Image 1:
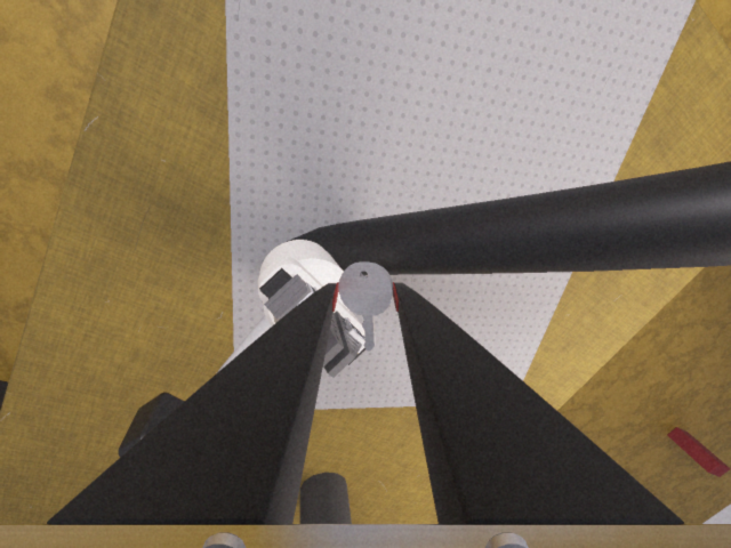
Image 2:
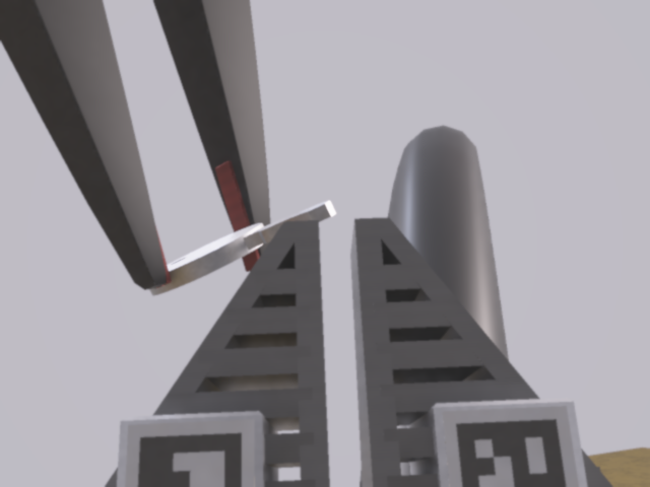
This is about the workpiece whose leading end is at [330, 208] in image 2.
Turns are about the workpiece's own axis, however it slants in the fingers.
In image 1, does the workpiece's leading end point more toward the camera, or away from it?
away
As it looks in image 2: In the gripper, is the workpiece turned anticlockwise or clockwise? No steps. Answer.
anticlockwise
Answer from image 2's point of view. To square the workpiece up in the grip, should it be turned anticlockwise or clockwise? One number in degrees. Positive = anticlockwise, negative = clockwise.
-16
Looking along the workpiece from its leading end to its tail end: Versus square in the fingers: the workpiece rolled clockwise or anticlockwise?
anticlockwise
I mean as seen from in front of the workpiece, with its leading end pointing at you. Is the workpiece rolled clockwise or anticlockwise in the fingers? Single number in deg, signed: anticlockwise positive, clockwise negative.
16
